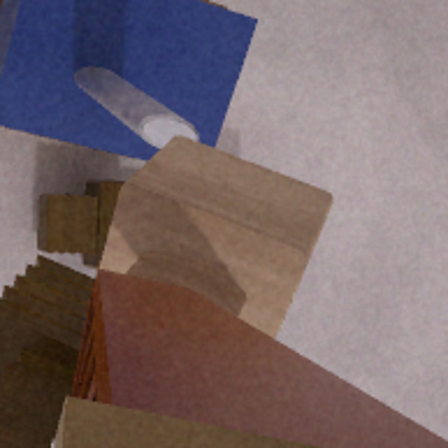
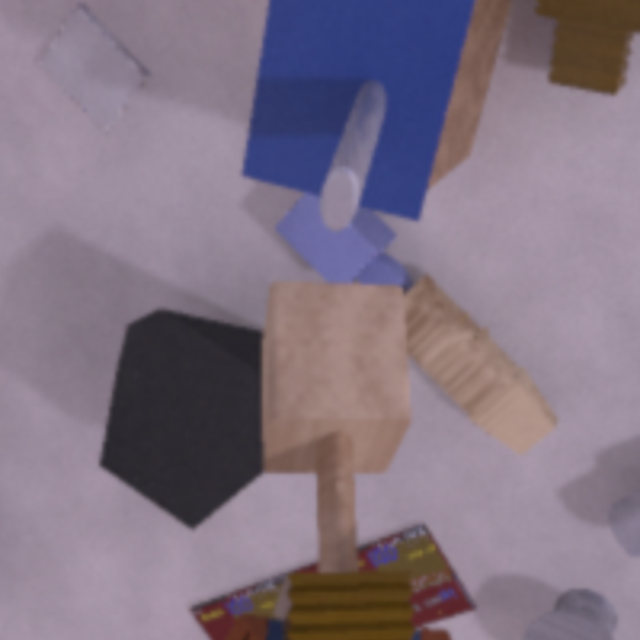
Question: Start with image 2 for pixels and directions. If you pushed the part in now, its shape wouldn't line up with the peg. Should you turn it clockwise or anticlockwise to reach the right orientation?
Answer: Turn it clockwise.
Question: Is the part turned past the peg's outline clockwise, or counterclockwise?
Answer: counterclockwise
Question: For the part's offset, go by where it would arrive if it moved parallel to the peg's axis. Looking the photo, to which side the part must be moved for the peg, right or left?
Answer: Left
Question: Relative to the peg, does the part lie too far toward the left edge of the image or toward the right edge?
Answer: It lies too far toward the right edge.
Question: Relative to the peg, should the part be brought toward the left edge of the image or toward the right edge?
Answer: It should be brought toward the left edge.
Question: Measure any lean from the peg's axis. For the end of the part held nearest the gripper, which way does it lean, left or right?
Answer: right
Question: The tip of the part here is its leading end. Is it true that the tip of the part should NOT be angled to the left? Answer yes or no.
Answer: yes
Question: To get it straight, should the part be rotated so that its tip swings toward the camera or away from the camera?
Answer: Away from the camera
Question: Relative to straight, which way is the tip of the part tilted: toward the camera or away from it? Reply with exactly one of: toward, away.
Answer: toward
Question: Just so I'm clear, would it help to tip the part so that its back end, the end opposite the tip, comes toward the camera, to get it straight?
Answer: Yes
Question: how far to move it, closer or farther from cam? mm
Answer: closer, 1.7 mm
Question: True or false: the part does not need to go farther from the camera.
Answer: True
